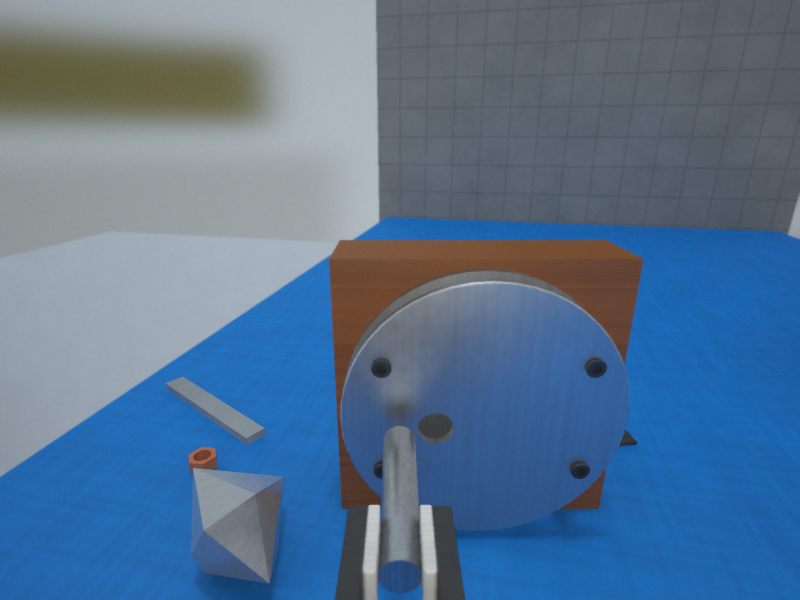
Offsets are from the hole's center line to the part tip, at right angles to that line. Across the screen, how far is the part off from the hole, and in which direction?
10.4 mm to the left

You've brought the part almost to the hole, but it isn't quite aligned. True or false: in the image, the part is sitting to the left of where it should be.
True

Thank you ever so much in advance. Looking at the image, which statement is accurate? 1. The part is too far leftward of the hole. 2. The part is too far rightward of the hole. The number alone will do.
1

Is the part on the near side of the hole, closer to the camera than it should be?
Yes

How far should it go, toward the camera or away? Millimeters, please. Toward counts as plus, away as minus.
-2.1 mm

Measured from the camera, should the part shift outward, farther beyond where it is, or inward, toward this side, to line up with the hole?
Outward
